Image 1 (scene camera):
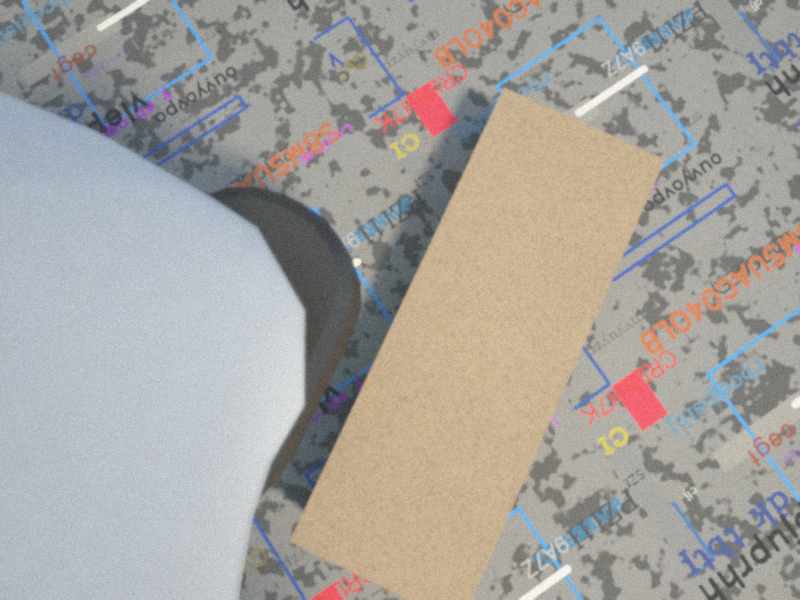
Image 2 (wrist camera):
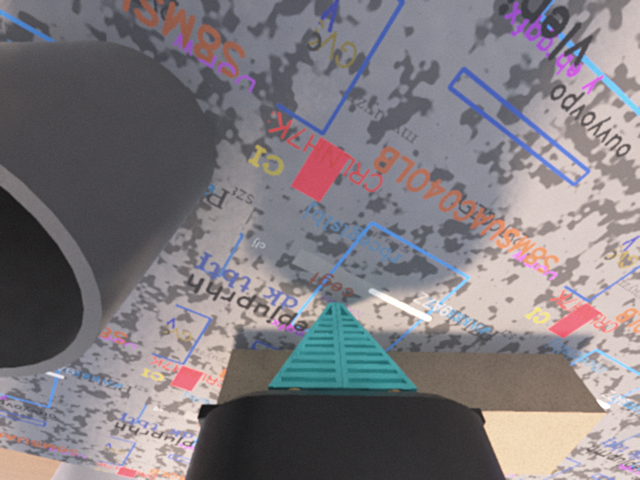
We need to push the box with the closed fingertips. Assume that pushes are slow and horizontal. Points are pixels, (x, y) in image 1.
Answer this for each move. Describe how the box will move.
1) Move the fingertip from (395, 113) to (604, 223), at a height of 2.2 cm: It slides, and turns clockwise by about 30° (seen from above).
